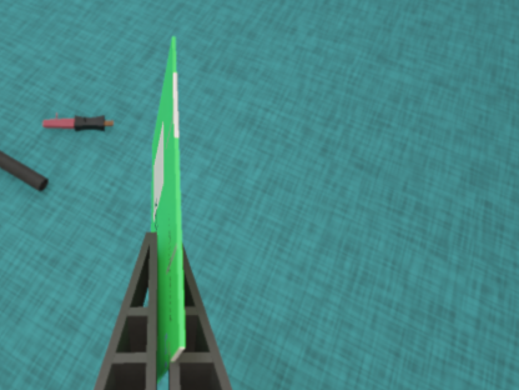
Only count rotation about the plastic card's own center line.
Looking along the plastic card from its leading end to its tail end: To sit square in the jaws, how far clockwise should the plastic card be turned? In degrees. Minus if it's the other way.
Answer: +7

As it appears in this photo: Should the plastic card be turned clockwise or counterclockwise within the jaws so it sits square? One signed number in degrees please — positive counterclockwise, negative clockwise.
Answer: +7

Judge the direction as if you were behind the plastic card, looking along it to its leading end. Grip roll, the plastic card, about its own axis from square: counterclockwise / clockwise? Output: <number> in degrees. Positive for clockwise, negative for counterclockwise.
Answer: +7

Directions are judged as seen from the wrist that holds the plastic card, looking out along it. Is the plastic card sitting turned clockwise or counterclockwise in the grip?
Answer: Clockwise
